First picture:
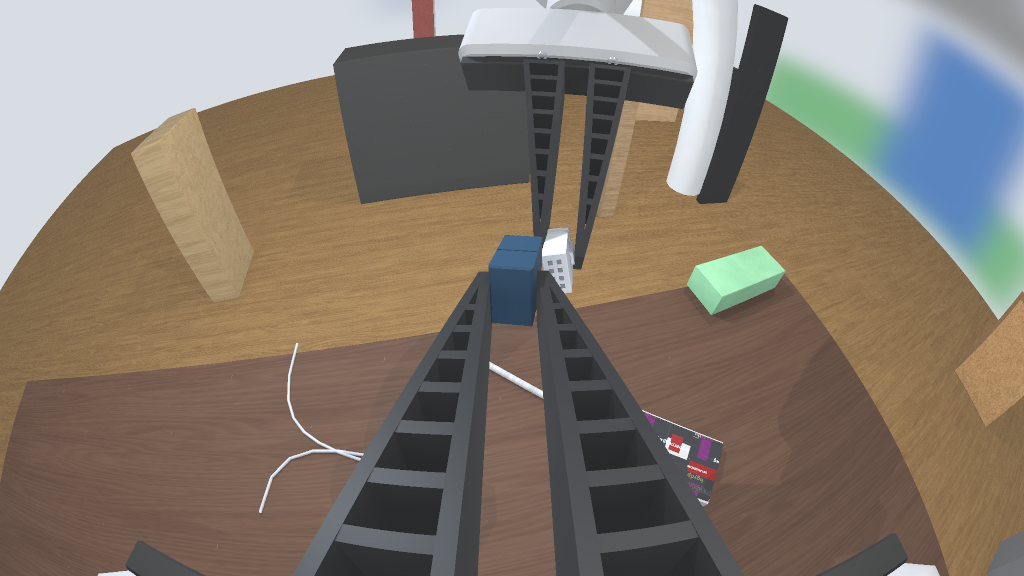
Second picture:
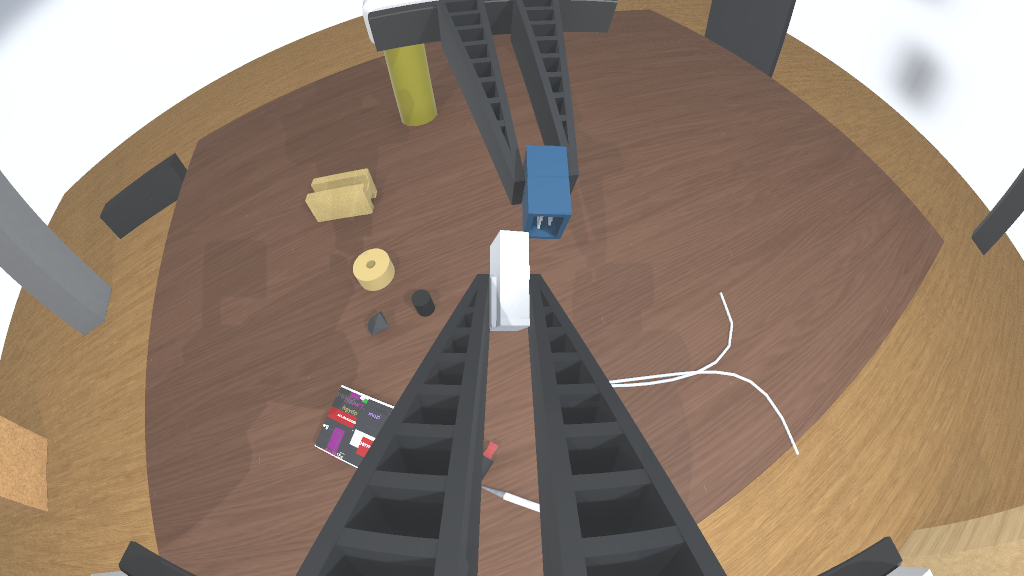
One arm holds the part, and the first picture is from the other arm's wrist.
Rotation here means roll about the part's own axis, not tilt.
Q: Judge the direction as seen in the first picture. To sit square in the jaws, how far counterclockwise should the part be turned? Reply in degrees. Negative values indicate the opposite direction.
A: -14
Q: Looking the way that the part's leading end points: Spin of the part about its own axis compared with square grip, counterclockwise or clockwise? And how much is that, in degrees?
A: Clockwise, 14 degrees
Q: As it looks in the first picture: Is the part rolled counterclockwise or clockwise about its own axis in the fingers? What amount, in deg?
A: Counterclockwise, 14 degrees
